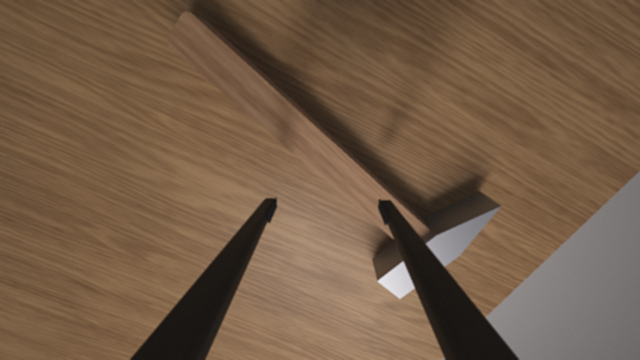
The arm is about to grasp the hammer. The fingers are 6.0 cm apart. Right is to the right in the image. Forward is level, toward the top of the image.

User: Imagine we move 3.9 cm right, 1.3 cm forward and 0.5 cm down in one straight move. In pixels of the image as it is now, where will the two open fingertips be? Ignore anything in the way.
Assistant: [342, 179] and [445, 180]

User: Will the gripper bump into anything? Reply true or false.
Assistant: false

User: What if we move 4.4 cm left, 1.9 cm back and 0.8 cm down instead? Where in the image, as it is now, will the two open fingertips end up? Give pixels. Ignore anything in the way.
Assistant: [215, 221] and [305, 223]
